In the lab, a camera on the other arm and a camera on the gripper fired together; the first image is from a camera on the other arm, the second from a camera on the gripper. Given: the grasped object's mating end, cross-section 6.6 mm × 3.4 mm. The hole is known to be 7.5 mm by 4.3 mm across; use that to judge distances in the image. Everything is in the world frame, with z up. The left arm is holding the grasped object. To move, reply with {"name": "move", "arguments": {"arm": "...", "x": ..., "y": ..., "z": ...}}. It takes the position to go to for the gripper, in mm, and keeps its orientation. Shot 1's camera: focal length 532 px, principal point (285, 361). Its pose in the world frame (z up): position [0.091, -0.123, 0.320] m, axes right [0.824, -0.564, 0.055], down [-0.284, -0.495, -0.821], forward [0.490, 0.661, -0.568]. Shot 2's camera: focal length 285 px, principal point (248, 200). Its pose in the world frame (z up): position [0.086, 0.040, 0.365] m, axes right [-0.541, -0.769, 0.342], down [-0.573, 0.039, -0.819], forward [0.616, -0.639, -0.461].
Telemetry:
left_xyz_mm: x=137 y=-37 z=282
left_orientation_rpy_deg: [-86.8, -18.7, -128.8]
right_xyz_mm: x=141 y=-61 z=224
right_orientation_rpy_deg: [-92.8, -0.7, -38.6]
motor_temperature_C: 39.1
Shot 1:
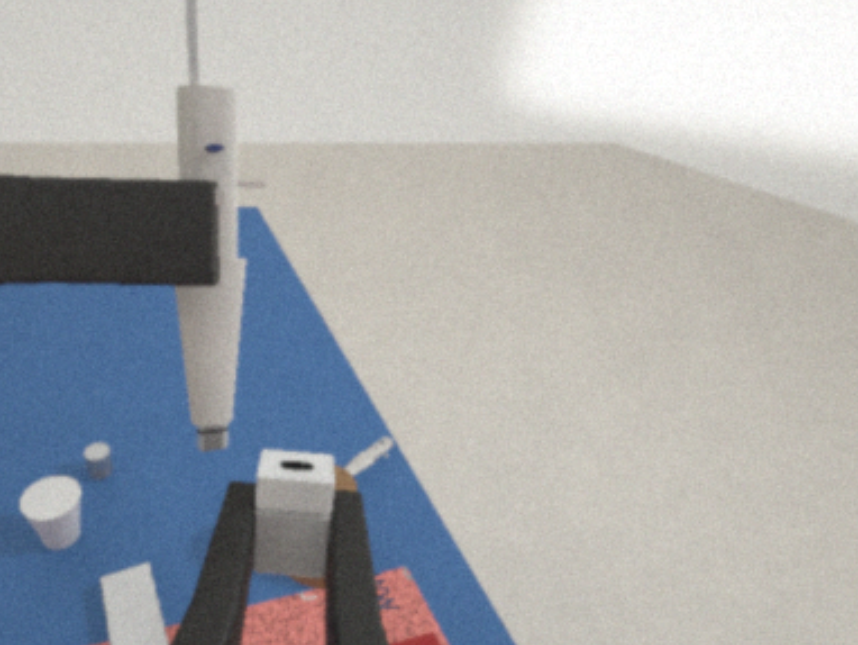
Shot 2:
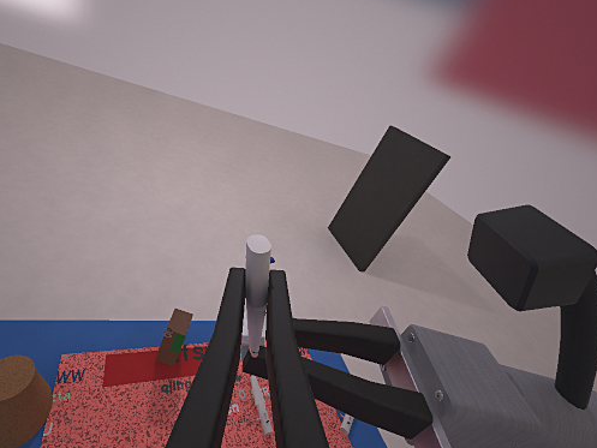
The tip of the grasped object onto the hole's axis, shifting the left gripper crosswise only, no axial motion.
{"name": "move", "arguments": {"arm": "left", "x": 151, "y": -48, "z": 282}}

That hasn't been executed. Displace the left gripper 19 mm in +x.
{"name": "move", "arguments": {"arm": "left", "x": 156, "y": -37, "z": 282}}
